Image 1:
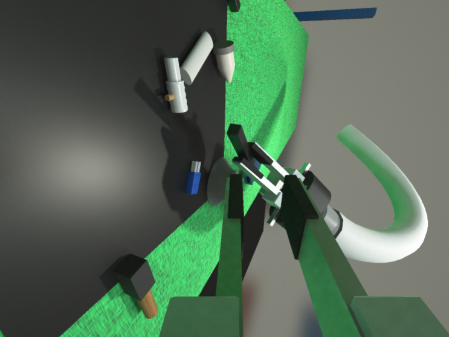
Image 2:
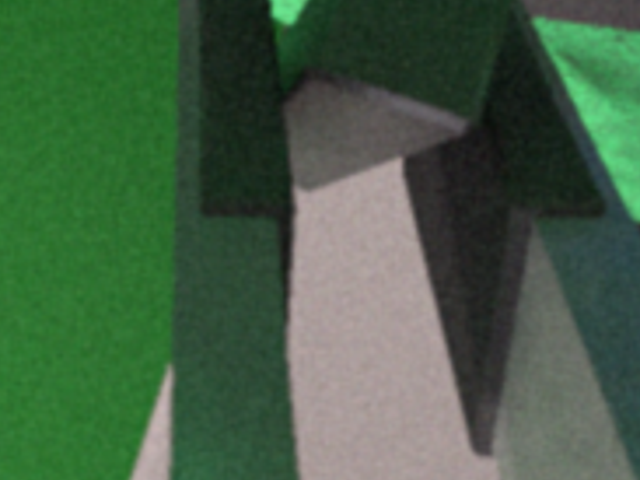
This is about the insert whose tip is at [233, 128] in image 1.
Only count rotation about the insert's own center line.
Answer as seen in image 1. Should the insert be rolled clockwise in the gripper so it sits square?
Yes
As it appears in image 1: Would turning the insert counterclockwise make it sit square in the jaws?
No
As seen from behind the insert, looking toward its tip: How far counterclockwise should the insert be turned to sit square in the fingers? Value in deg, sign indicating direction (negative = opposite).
19
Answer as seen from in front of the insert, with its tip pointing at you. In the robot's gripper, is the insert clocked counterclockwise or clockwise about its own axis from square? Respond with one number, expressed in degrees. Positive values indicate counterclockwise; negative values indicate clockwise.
19
